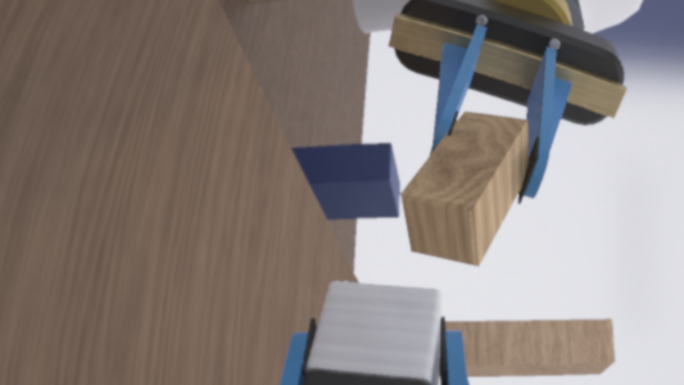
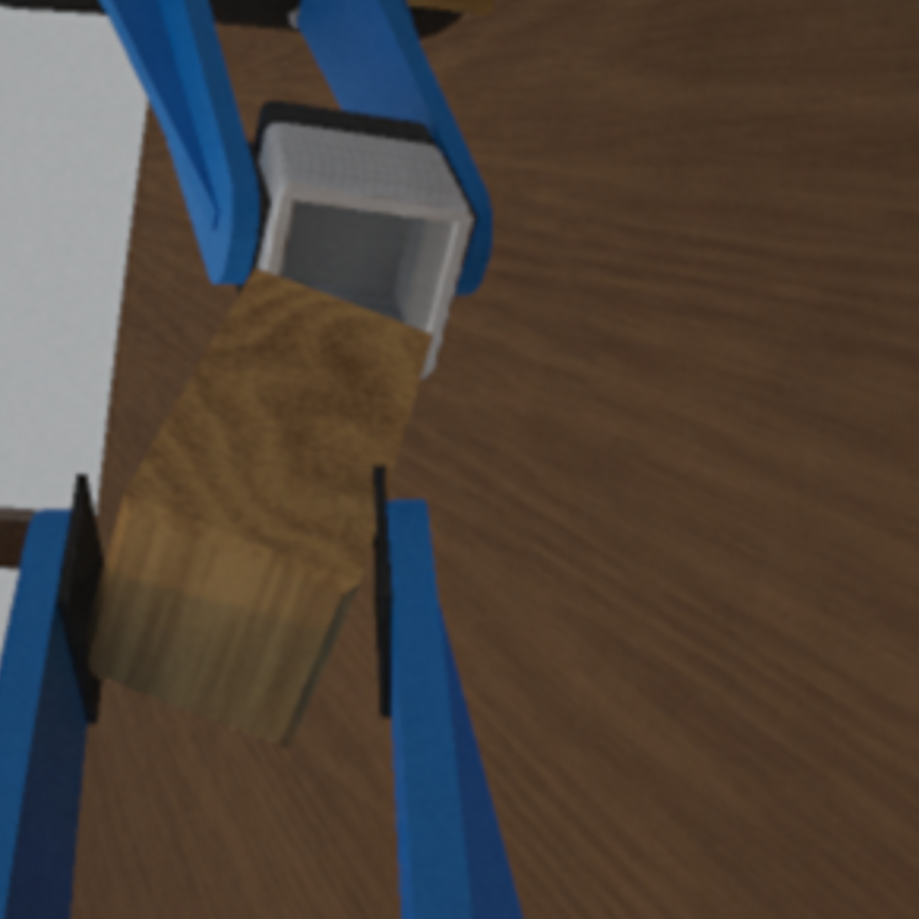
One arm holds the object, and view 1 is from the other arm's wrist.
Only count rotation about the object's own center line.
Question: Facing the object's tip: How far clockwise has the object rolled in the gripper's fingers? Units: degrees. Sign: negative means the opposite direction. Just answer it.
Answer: -19
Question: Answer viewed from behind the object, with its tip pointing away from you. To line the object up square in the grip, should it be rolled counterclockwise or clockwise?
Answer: counterclockwise
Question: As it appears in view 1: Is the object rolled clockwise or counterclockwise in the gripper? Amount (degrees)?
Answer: 19° counterclockwise
